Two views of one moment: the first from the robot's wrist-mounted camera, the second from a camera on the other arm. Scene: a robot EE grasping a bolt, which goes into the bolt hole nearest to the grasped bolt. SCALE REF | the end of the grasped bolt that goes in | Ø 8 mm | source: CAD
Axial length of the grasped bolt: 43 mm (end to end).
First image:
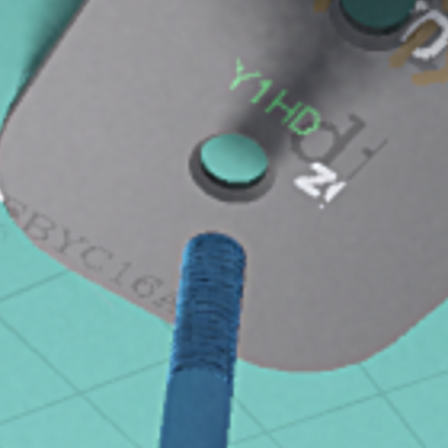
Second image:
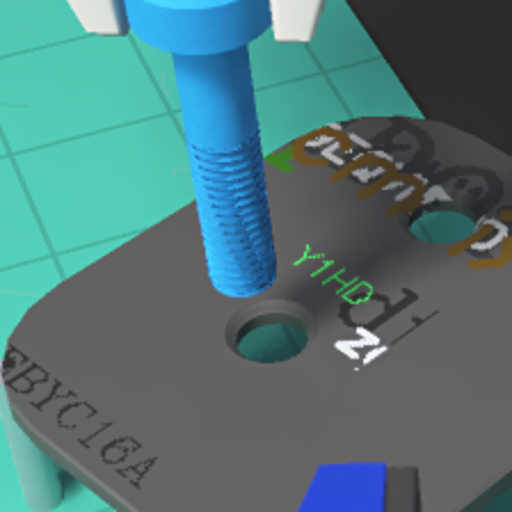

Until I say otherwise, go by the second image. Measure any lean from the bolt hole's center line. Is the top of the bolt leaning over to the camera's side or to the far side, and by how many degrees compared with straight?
To the camera's side, 3 degrees.
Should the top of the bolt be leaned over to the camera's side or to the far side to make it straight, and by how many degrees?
To the far side, 3 degrees.
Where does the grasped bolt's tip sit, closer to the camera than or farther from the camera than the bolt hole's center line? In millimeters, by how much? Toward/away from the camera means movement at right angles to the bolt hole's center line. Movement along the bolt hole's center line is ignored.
3.0 mm closer
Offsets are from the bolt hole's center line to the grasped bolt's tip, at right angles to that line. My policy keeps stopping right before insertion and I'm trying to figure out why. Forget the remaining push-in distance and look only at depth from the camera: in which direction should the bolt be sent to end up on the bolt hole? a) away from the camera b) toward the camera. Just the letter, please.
a
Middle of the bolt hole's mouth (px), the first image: (232, 169)
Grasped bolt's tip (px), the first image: (215, 253)
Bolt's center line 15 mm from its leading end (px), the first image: (204, 344)
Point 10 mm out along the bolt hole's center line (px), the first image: (225, 221)
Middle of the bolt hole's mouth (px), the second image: (271, 330)
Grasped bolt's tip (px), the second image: (243, 275)
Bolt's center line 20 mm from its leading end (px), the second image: (223, 140)
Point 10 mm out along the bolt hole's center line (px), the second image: (262, 268)
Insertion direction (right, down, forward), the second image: [0.01, 0.67, 0.74]
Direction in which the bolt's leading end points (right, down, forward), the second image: [0.00, 0.64, 0.77]
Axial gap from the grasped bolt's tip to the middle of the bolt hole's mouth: 12.0 mm
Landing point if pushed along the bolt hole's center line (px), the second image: (254, 350)
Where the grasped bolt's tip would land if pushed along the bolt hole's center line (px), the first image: (224, 190)
